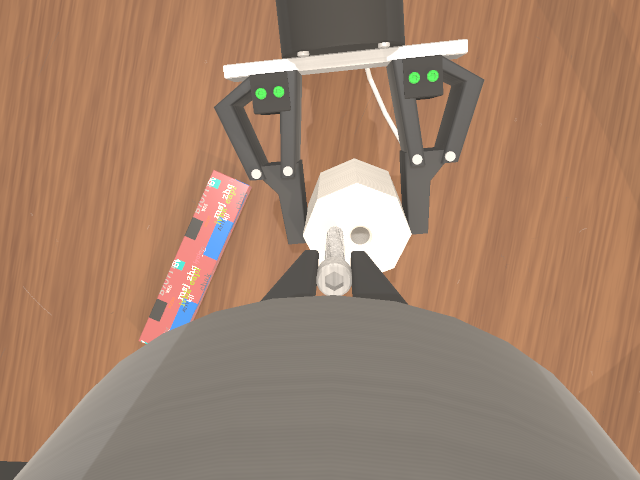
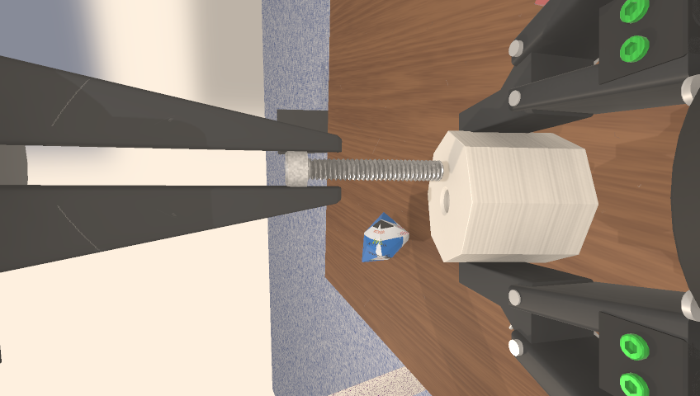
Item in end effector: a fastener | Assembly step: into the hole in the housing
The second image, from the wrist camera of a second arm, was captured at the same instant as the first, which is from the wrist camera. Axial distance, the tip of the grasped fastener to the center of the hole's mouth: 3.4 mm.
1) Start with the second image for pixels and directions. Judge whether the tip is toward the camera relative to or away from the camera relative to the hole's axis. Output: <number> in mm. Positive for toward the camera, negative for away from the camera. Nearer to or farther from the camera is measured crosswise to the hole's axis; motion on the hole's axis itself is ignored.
3
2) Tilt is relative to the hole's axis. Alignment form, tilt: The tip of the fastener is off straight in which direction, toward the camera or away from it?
The tip is off straight by 9° away from the camera.
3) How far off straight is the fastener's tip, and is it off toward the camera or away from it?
9°, away from the camera
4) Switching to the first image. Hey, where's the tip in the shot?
[335, 234]
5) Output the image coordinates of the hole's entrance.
[360, 236]
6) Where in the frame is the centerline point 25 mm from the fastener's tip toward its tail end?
[334, 251]
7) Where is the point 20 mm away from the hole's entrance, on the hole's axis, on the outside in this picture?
[362, 256]
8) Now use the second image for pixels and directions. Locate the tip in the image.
[439, 170]
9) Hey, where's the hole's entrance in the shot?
[444, 201]
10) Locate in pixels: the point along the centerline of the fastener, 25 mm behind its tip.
[375, 169]
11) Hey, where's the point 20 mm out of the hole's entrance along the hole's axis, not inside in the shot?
[393, 200]
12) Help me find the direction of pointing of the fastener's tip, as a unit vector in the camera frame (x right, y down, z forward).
[0.98, 0.00, 0.20]
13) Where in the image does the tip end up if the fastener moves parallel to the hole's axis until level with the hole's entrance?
[448, 170]
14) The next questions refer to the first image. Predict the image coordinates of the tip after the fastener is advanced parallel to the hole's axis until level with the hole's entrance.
[335, 231]
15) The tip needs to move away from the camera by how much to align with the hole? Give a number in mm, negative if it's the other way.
3
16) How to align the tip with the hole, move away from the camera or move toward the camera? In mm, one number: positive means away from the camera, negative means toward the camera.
3
